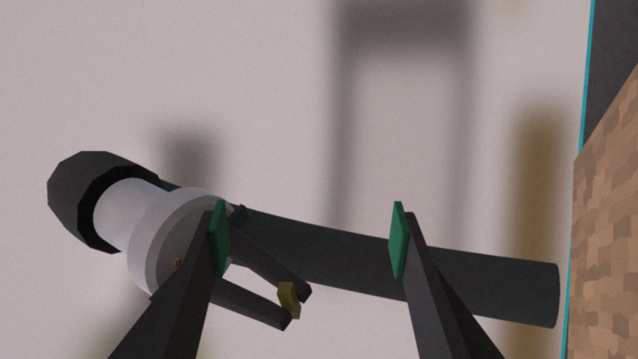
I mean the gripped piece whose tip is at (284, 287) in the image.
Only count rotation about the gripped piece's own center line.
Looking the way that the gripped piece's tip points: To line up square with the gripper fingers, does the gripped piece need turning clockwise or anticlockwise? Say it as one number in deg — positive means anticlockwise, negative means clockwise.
29

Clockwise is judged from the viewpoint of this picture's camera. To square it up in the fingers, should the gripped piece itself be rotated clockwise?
yes

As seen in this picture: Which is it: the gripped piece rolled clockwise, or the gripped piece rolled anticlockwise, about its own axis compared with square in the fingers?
anticlockwise
